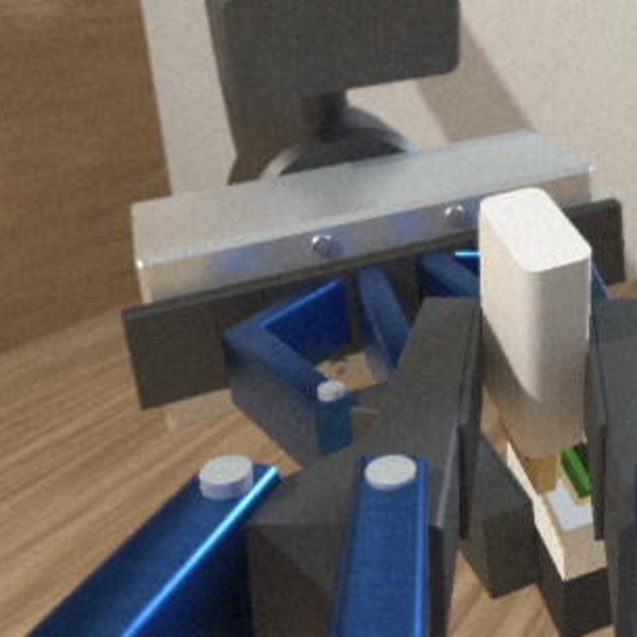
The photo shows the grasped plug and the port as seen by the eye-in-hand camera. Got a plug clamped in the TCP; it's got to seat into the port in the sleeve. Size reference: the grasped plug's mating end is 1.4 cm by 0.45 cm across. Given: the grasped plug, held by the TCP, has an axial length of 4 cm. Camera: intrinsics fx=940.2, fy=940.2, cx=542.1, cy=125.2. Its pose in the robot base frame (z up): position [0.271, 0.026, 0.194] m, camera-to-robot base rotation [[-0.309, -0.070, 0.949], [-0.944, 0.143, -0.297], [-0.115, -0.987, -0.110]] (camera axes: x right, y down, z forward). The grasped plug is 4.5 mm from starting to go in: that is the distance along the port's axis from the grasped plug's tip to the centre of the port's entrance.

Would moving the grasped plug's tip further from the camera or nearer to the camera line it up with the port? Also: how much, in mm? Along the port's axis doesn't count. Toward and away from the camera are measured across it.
4.0 mm further
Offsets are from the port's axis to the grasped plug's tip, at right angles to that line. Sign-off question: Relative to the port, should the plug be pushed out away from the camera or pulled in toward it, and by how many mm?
Out away from the camera, 4.0 mm
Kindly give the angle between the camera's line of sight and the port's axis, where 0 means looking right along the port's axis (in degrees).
45
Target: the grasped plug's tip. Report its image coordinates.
(531, 455)
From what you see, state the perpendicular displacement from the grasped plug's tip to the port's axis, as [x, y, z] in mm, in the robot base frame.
[1.4, -7.4, 0.5]
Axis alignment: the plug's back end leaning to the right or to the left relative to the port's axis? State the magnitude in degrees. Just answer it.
1° right
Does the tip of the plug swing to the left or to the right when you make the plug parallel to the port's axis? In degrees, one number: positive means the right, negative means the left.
1
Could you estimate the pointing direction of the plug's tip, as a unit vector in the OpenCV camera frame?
[-0.01, 0.87, 0.49]
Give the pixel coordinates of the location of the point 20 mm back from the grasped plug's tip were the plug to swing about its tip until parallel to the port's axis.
(531, 344)
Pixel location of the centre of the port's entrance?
(575, 458)
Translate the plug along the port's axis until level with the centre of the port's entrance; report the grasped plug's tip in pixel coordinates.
(532, 478)
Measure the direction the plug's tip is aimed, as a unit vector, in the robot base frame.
[0.41, -0.01, -0.91]
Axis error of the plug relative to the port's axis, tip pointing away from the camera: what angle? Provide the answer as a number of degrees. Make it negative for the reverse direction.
4
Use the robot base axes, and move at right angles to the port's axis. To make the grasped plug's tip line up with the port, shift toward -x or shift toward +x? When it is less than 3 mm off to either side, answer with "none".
none
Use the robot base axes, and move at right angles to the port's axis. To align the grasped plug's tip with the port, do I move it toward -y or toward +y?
-y
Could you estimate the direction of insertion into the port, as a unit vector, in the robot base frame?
[0.35, 0.00, -0.94]
